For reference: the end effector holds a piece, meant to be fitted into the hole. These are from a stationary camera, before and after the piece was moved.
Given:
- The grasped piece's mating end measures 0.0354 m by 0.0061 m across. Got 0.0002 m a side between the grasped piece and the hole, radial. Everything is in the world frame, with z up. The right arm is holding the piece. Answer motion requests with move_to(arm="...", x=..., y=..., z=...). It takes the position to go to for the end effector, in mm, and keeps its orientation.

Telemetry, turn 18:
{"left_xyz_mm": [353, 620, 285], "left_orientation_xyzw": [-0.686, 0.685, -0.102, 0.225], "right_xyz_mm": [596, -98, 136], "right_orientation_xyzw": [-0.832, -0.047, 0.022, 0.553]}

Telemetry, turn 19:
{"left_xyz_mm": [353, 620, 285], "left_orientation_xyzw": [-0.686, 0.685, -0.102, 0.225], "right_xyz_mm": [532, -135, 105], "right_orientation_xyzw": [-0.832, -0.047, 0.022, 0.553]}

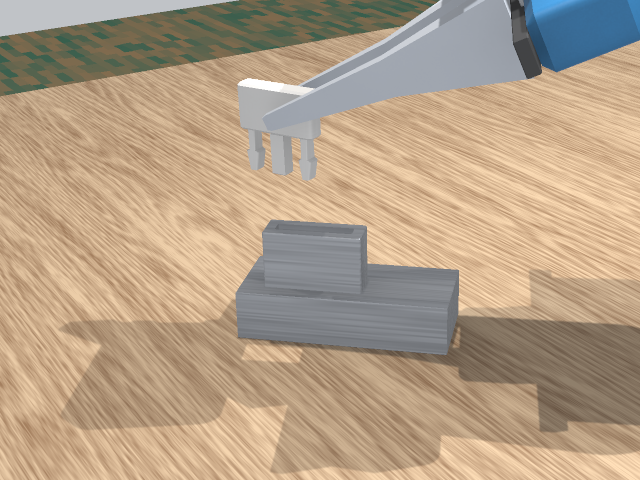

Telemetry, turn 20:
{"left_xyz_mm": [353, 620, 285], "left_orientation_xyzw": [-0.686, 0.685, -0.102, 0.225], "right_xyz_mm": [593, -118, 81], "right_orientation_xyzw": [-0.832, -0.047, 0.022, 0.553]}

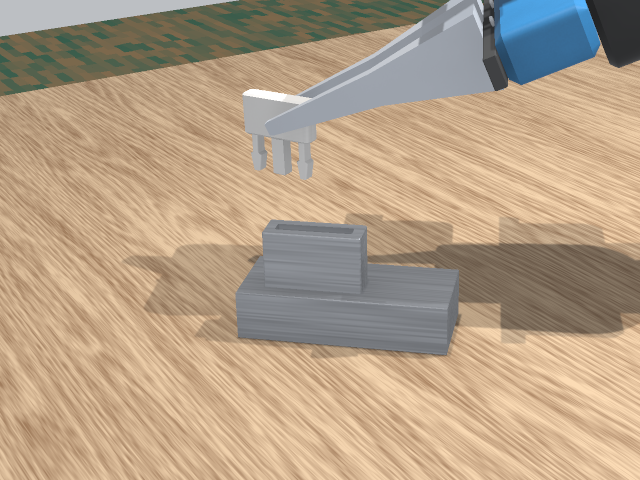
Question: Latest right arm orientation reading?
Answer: [-0.832, -0.047, 0.022, 0.553]
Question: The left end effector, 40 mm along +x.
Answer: move_to(arm="left", x=393, y=620, z=285)
